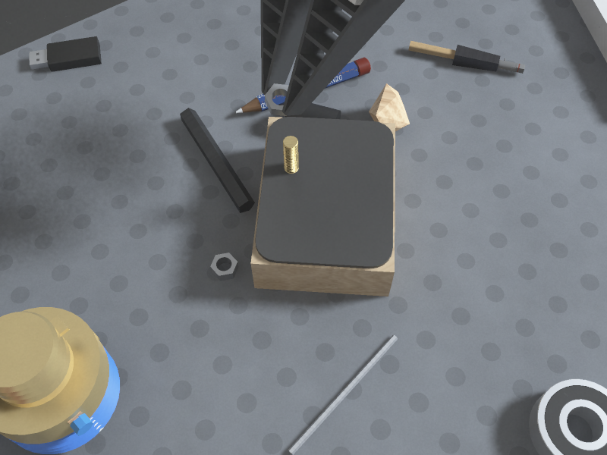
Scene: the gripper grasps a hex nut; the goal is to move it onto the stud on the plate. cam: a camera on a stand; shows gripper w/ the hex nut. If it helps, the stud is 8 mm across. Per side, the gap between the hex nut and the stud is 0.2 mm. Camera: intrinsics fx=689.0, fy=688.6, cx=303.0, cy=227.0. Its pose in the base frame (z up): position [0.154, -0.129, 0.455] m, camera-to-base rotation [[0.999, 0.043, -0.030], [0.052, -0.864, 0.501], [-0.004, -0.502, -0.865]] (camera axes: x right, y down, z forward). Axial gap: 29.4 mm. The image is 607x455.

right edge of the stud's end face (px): (298,141)
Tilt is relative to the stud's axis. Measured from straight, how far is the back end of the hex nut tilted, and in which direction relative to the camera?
16°, toward the camera
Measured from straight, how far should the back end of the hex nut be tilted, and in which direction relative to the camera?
16°, away from the camera
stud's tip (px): (290,141)
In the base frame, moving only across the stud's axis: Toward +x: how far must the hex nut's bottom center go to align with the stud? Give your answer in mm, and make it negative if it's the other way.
4.4
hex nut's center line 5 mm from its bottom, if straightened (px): (279,96)
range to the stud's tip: 35.5 cm
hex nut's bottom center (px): (280,103)
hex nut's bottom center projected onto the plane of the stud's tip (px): (282,140)
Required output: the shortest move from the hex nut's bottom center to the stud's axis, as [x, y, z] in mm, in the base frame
[4.4, -0.2, 0.0]
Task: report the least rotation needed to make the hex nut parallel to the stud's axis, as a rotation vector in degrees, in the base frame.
[-16, -5, 0]
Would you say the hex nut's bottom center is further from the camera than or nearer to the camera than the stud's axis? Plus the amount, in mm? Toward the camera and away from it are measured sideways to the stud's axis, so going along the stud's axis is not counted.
0.6 mm further
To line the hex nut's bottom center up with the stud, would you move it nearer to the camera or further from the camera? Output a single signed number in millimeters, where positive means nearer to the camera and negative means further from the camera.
0.6
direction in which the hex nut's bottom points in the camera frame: [-0.07, 0.24, 0.97]
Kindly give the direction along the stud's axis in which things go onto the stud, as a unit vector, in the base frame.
[0.00, 0.00, -1.00]
